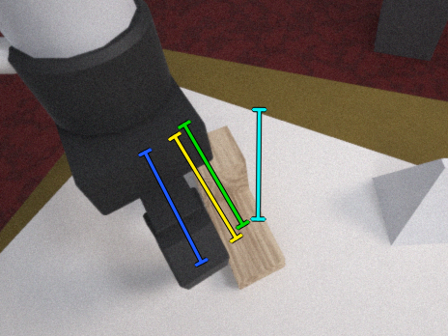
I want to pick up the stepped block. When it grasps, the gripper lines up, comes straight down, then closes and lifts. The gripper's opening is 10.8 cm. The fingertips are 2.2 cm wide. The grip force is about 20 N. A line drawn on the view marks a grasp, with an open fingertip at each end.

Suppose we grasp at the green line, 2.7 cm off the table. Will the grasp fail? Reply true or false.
false
